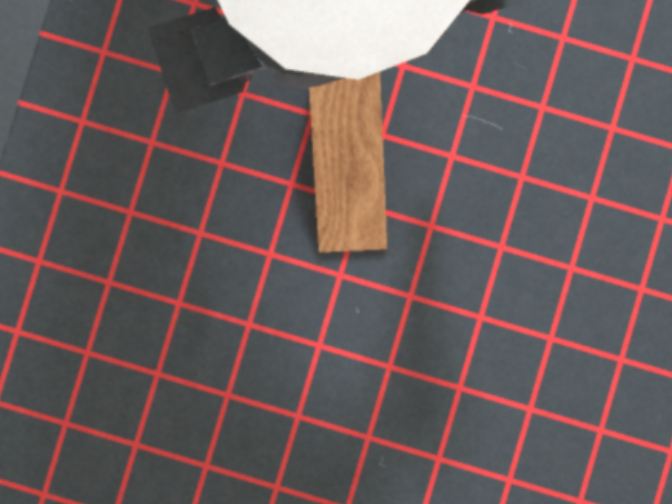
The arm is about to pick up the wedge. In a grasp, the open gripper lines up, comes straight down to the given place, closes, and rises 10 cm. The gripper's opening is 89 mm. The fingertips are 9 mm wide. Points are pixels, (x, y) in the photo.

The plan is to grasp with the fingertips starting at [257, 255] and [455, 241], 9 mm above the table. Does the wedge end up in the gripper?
No
